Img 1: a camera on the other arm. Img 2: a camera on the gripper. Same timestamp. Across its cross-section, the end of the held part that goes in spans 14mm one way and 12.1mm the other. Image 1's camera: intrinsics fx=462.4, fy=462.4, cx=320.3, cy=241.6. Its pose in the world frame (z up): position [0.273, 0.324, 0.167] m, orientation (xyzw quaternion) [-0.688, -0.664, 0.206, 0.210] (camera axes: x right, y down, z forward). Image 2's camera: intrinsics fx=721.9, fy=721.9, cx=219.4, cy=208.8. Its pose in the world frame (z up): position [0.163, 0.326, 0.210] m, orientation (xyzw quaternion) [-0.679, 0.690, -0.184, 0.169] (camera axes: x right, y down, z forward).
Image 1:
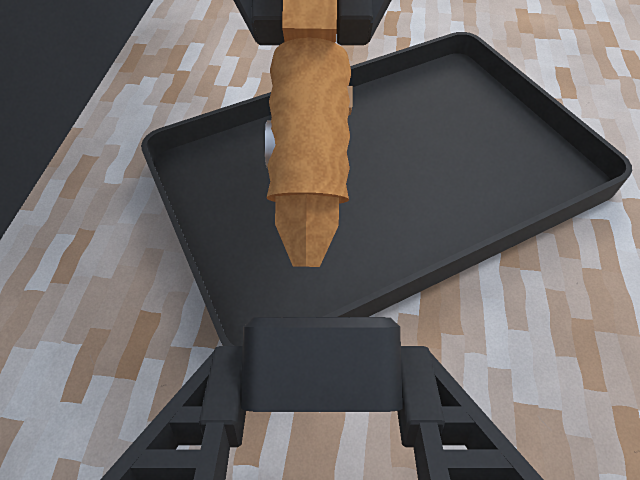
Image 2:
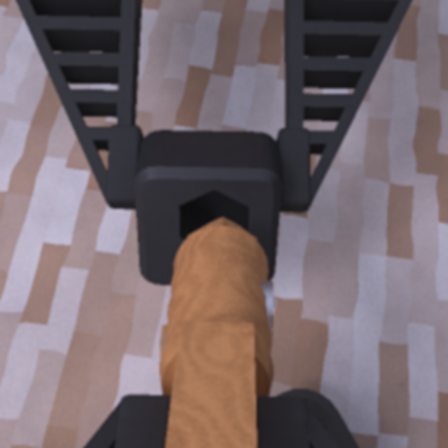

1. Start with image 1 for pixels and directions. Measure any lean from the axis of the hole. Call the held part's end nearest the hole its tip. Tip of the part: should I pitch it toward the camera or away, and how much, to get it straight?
Toward, 6°

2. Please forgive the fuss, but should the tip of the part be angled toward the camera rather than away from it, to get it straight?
Yes

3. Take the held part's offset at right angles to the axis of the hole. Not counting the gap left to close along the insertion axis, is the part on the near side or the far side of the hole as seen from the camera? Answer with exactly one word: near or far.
near

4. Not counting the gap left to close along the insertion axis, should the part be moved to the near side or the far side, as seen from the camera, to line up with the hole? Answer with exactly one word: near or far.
far

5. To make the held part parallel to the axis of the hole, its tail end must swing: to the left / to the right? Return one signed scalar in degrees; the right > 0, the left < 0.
-1

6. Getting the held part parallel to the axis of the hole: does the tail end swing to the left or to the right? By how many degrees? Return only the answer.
1 deg left
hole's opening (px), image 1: [315, 317]
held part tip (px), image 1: [306, 266]
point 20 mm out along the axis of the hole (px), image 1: [315, 221]
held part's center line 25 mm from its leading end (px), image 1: [309, 141]
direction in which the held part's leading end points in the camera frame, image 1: [-0.02, 1.00, -0.05]
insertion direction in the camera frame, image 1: [0.00, 0.99, -0.16]
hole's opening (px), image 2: [213, 222]
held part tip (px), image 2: [222, 230]
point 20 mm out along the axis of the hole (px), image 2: [212, 288]
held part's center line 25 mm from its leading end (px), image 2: [219, 312]
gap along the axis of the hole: 9.9 mm
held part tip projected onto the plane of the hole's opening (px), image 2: [222, 200]
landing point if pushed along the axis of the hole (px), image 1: [306, 317]

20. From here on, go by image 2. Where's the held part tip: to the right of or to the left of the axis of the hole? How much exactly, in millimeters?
1.8 mm right

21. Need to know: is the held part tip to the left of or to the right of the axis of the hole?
right
